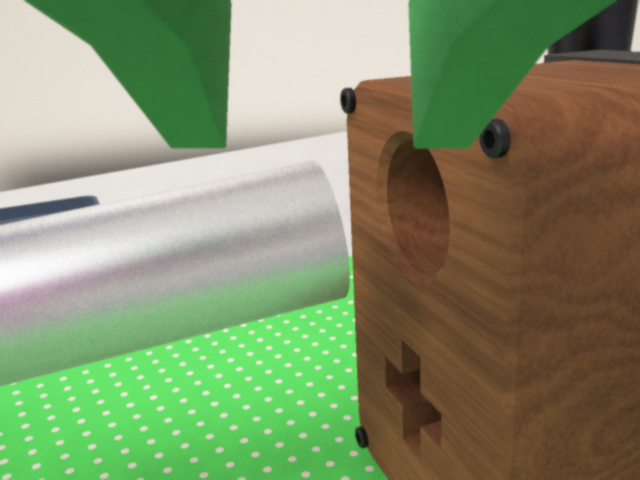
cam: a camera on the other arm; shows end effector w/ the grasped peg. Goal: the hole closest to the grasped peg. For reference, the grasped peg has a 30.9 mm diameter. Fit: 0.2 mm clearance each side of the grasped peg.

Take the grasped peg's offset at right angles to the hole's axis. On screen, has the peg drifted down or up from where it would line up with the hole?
Down
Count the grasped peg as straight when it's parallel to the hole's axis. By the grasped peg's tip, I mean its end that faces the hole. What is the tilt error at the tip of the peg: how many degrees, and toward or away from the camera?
6° toward the camera
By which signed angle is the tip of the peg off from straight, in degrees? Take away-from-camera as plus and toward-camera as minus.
-6°
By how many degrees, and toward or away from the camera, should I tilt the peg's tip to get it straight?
6 degrees, away from the camera.
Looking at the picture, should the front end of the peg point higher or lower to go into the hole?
lower
